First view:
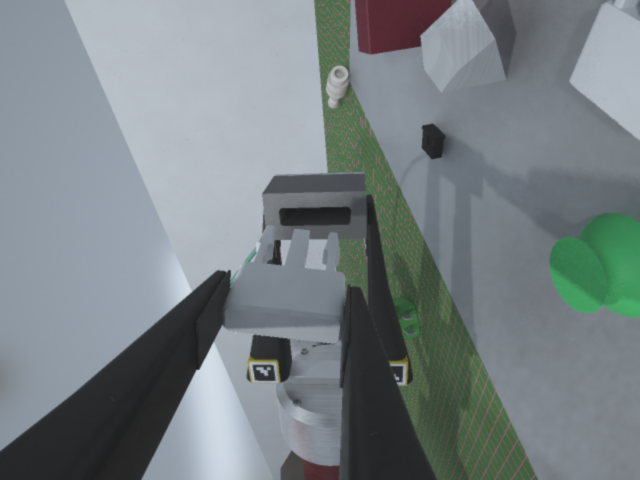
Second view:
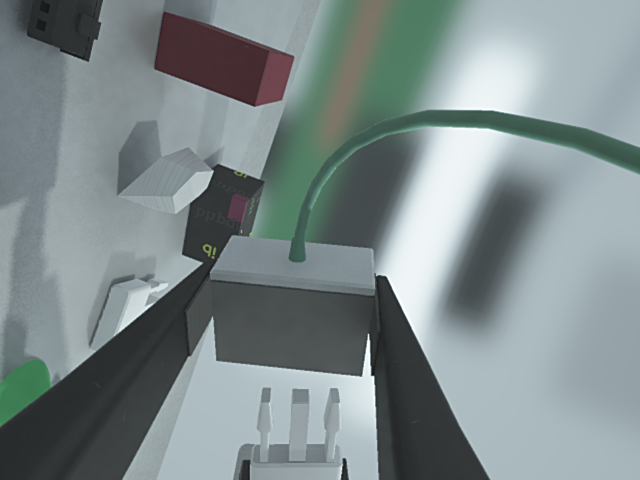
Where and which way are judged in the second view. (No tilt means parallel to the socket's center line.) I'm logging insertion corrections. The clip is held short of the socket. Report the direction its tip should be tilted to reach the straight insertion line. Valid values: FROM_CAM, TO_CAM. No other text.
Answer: TO_CAM
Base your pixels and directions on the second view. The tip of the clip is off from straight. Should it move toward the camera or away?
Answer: toward
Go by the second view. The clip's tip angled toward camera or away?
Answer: away
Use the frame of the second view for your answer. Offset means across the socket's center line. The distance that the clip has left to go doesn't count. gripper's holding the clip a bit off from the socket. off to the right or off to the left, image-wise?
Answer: to the right
